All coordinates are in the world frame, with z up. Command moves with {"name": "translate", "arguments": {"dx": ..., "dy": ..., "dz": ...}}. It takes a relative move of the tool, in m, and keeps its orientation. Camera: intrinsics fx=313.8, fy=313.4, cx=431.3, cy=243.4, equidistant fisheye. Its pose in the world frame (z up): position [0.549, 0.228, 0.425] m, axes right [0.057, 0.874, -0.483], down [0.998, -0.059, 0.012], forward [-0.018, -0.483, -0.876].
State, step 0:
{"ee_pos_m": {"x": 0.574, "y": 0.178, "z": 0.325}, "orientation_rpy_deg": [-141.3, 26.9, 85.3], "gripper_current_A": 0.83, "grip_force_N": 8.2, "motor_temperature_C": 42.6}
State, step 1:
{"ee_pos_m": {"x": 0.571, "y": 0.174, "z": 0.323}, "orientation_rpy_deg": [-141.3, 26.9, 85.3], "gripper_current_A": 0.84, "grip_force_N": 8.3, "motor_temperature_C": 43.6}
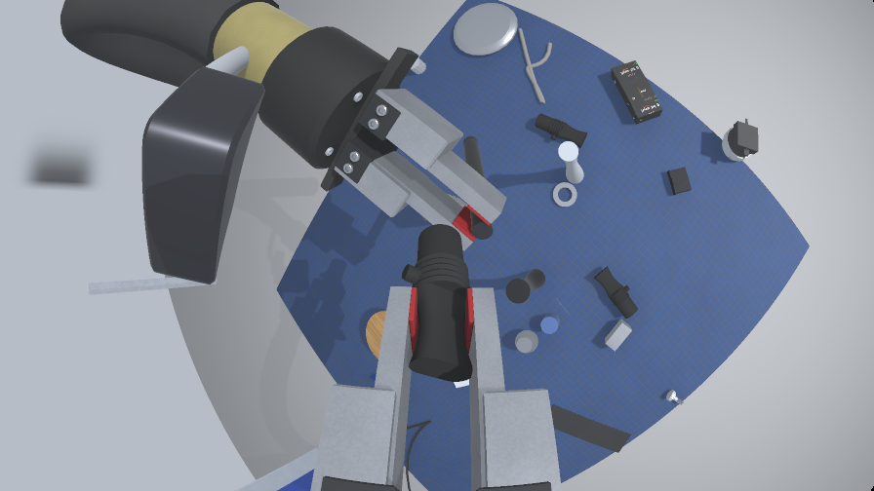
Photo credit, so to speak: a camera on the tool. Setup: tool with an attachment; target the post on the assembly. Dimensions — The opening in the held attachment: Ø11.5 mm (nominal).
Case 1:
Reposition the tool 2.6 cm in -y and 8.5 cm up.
{"name": "translate", "arguments": {"dx": 0.000, "dy": -0.026, "dz": 0.085}}

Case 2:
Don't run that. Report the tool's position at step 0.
{"x": 0.574, "y": 0.178, "z": 0.325}

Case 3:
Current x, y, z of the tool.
{"x": 0.571, "y": 0.174, "z": 0.323}
